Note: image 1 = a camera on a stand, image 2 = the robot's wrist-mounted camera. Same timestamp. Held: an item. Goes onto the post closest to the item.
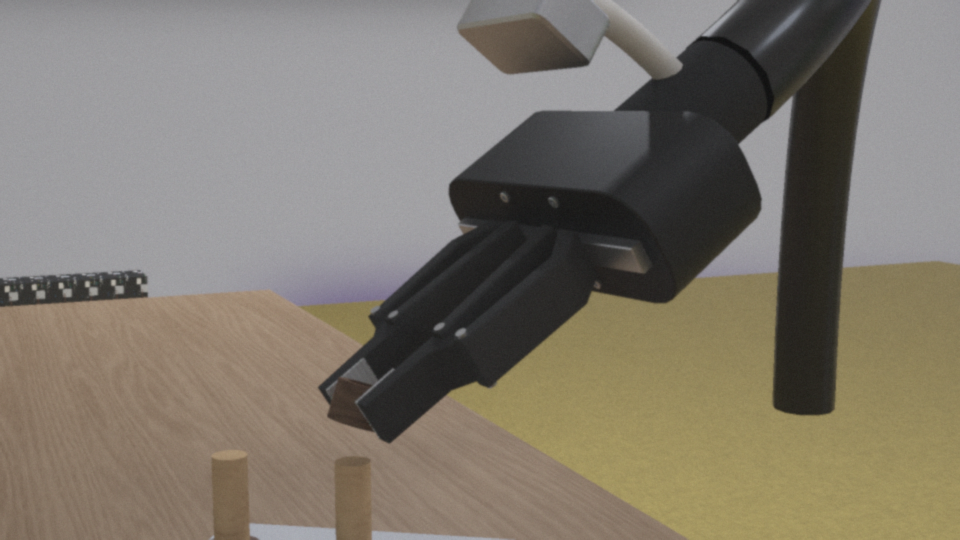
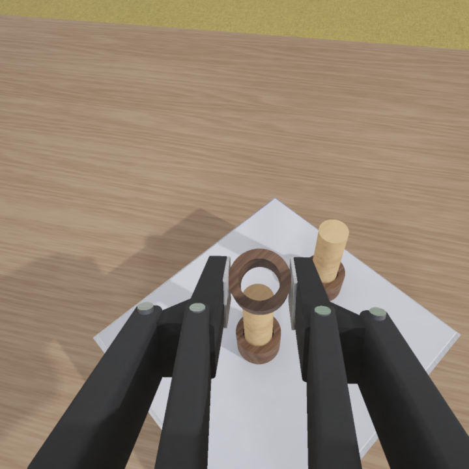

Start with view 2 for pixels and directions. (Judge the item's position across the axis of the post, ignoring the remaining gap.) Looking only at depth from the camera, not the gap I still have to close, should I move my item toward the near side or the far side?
Toward the far side.

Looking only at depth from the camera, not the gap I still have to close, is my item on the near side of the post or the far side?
It's on the near side.

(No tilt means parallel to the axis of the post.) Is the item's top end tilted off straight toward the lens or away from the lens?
Toward the lens, 20 degrees.

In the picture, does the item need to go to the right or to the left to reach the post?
It needs to go to the left.
